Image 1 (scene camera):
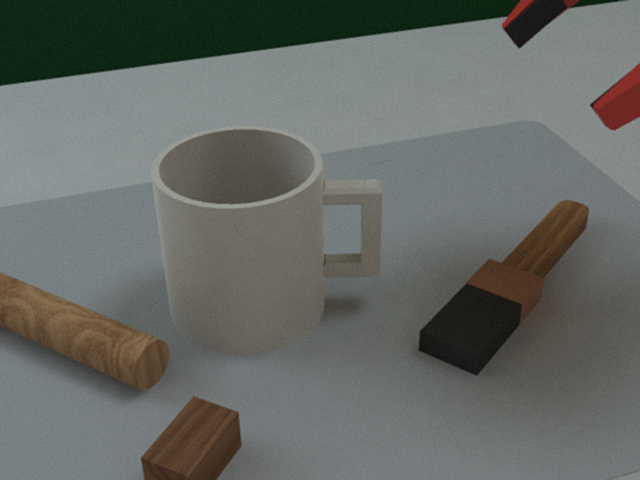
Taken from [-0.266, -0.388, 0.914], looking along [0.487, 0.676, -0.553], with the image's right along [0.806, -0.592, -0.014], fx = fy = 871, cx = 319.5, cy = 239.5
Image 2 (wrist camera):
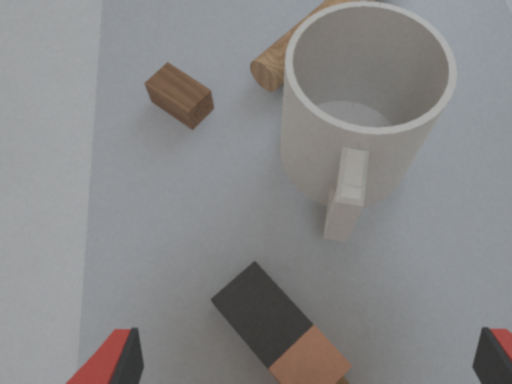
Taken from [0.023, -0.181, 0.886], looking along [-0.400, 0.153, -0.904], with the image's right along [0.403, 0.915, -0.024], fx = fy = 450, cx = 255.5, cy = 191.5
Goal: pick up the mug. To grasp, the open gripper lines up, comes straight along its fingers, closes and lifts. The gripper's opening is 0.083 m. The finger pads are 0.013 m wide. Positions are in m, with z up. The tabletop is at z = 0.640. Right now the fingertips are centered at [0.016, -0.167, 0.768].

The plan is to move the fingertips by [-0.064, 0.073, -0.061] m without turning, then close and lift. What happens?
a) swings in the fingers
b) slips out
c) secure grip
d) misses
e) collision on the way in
c

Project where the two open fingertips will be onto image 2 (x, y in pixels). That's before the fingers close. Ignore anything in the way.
[287, 159] and [471, 157]

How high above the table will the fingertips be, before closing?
0.067 m
